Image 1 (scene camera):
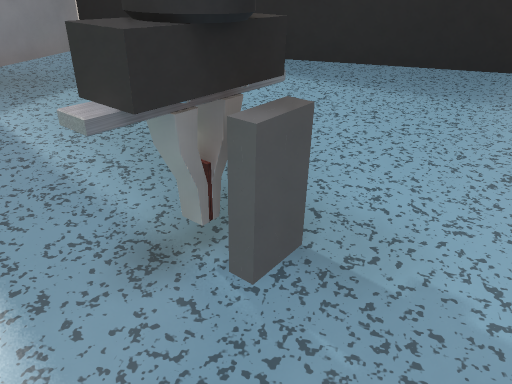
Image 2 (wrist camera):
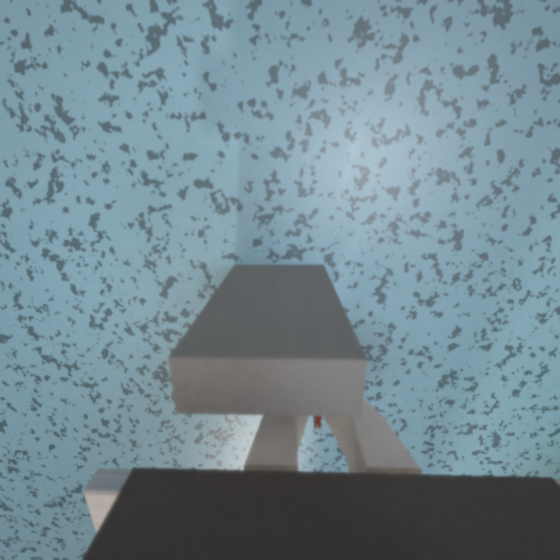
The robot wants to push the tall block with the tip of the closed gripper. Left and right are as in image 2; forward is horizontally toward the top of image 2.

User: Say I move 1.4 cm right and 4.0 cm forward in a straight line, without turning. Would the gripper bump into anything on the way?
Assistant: Yes.
